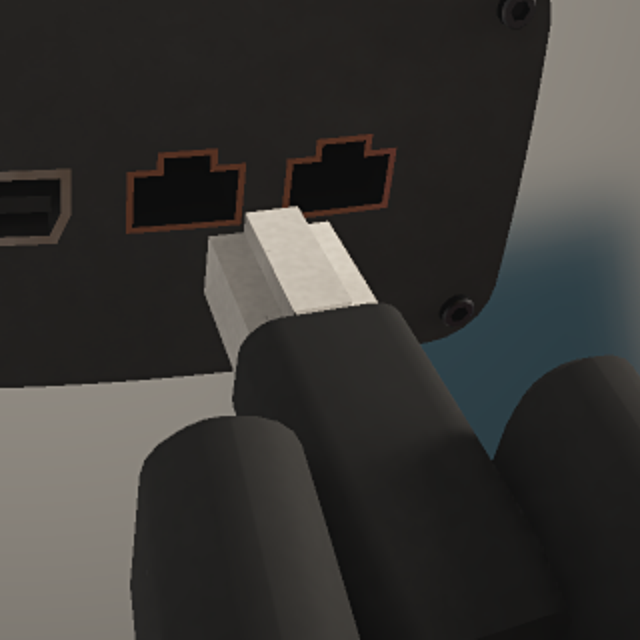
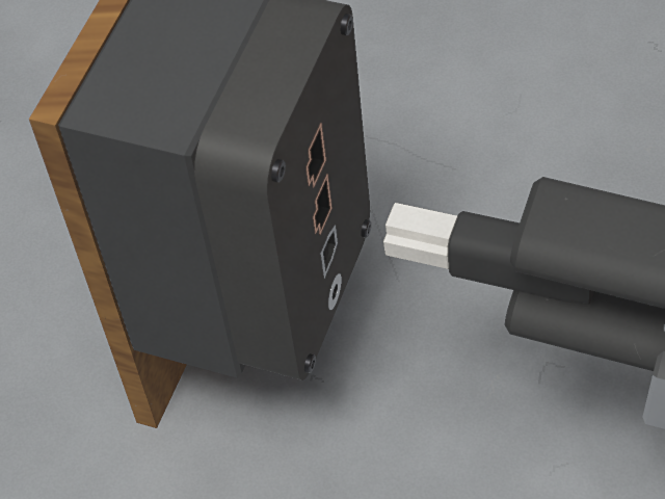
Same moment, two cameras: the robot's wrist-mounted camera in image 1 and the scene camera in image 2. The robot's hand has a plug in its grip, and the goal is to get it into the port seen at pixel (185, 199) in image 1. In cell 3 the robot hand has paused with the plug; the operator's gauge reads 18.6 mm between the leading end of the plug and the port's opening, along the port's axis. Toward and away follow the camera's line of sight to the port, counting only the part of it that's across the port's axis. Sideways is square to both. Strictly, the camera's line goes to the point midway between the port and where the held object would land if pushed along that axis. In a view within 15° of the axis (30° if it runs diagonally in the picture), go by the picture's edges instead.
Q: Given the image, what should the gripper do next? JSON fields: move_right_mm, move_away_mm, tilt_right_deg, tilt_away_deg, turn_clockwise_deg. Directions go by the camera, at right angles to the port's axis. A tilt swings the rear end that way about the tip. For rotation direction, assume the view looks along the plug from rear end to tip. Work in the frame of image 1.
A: {"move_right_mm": -5.6, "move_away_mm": 3.4, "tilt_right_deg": -2, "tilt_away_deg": -1, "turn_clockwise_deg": 0}
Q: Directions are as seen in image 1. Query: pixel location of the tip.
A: x=265, y=256
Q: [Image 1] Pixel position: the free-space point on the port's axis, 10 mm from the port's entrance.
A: x=202, y=250
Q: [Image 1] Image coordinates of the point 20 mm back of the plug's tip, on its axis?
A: x=335, y=399
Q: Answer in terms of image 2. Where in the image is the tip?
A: x=391, y=229
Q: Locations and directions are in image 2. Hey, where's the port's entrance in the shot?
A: x=323, y=204
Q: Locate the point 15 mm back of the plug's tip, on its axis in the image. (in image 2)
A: x=455, y=243
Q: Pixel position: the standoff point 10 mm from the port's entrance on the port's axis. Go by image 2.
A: x=363, y=214
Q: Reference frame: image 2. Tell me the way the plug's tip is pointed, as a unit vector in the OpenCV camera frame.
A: [-0.94, -0.21, 0.28]
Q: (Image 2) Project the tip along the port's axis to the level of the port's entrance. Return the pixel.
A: x=314, y=211
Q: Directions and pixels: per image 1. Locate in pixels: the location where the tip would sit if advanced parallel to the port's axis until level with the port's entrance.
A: x=223, y=157
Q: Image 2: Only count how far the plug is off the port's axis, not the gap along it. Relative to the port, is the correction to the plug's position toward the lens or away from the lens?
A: Away from the lens
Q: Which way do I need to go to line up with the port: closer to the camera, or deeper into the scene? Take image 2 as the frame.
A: Deeper into the scene.
